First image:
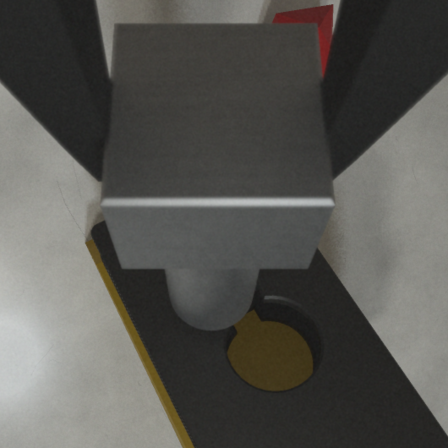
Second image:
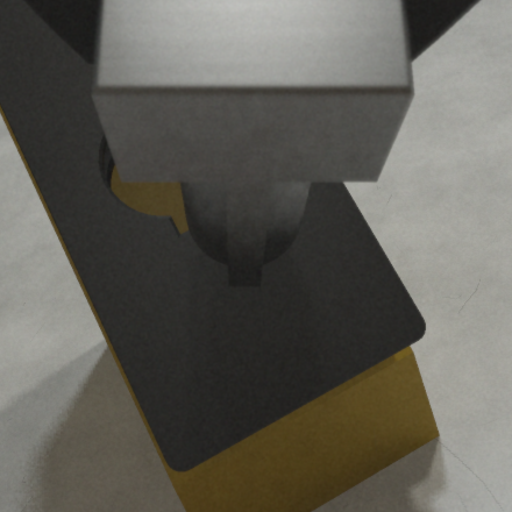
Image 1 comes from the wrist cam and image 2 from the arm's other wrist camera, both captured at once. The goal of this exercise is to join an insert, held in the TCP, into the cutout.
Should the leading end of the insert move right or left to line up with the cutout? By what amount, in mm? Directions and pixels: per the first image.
26 mm right
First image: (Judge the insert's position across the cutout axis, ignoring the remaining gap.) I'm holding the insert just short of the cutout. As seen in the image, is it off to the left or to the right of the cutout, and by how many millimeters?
To the left, 26 mm
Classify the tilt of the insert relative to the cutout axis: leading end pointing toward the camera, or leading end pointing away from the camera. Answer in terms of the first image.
away
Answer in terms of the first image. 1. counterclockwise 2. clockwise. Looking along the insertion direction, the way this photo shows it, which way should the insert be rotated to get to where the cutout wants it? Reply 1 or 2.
1
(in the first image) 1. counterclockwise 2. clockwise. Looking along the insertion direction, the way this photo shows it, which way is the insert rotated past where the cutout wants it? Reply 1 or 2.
2
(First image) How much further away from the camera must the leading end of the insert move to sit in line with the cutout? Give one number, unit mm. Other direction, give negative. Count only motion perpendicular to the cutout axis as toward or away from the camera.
-18
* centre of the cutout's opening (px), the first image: [273, 342]
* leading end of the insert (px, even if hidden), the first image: [211, 290]
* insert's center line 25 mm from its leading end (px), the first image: [211, 268]
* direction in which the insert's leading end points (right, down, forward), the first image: [0.00, 0.42, 0.91]
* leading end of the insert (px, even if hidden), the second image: [244, 211]
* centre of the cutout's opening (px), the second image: [163, 155]
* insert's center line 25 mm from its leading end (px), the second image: [245, 181]
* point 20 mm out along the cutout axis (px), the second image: [160, 133]
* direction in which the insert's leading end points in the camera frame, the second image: [0.00, 0.42, 0.91]
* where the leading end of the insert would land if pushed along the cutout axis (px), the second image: [243, 218]
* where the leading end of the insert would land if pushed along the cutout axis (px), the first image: [211, 296]
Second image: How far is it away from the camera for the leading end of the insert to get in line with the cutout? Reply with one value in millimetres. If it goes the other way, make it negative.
+20
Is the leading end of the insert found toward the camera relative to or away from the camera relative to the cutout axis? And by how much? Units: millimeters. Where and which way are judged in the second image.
20 mm toward
